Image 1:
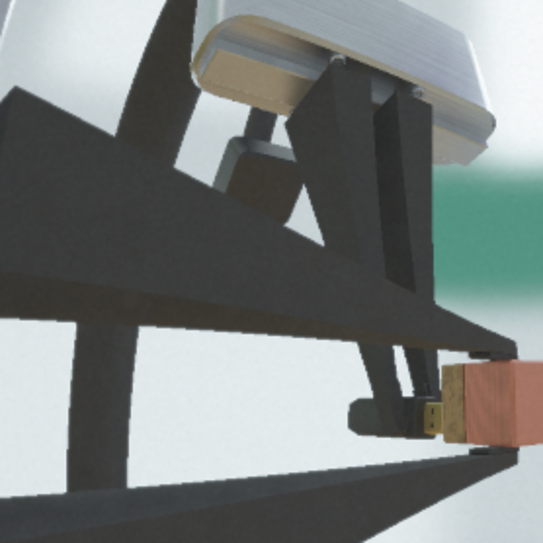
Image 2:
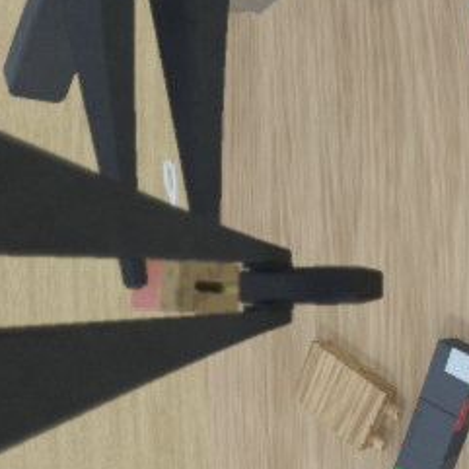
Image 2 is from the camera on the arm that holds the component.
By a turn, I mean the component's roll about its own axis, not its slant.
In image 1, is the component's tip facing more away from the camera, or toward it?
Toward
